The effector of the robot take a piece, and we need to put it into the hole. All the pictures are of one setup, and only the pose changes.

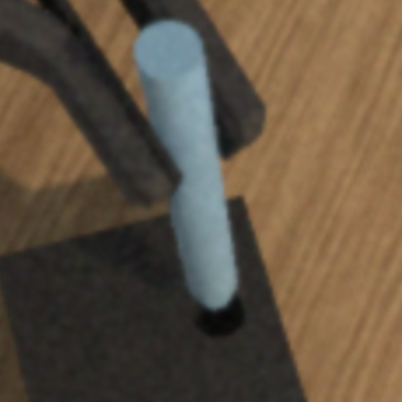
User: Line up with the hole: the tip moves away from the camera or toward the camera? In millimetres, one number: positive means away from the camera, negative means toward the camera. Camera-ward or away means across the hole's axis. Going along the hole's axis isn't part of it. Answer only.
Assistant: -0.2
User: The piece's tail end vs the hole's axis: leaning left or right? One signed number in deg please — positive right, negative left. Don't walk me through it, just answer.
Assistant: 0
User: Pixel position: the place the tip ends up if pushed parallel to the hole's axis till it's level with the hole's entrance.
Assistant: (217, 311)

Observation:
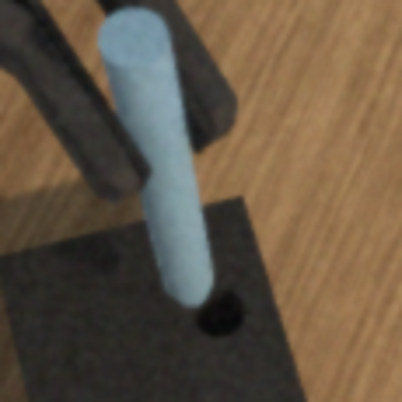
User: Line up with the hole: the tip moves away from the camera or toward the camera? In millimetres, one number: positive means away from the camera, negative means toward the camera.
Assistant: 0.8
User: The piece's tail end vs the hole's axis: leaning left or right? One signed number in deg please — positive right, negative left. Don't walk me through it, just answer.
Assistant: 0
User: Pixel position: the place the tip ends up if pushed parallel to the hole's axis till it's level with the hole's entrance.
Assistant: (198, 321)

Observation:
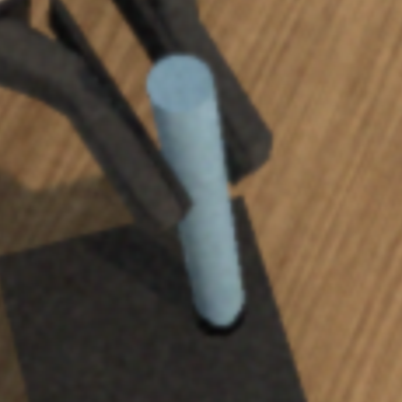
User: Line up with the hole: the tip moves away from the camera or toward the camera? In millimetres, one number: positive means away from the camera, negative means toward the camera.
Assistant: -0.1
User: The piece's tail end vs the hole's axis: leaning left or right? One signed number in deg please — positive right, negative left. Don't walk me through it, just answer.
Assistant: 0
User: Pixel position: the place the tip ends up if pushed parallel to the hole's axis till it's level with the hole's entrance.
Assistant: (221, 312)

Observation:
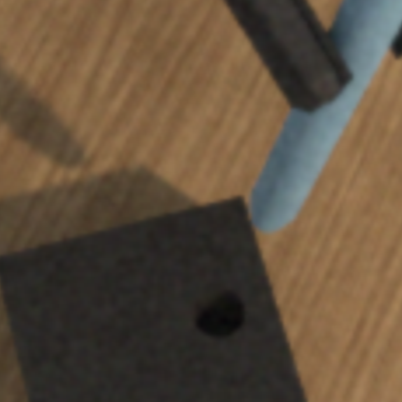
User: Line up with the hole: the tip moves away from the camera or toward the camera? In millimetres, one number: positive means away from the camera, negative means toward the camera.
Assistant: -8.9
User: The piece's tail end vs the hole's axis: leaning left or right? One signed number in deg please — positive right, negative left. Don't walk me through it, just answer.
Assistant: 19
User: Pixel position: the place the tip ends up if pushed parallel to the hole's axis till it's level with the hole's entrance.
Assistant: (269, 256)

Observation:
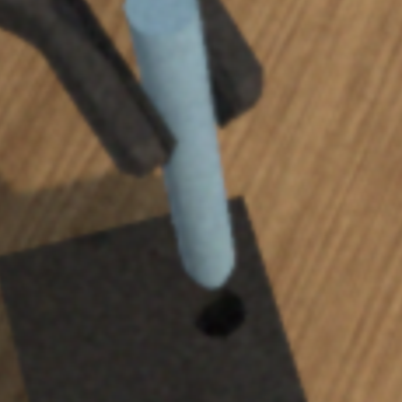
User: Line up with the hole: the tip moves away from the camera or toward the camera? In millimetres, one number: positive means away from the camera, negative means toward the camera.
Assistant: 0.0
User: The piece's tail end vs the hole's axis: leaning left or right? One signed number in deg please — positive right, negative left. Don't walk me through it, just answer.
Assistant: 0
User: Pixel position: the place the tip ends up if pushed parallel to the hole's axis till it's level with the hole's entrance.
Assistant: (218, 313)
